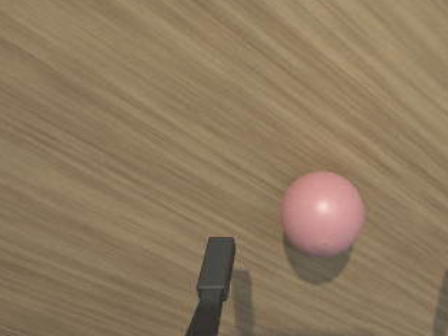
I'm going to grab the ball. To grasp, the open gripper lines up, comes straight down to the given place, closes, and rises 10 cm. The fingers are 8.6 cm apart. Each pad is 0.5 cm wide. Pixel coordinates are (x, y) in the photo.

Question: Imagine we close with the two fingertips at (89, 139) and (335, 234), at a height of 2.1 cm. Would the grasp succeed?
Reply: No
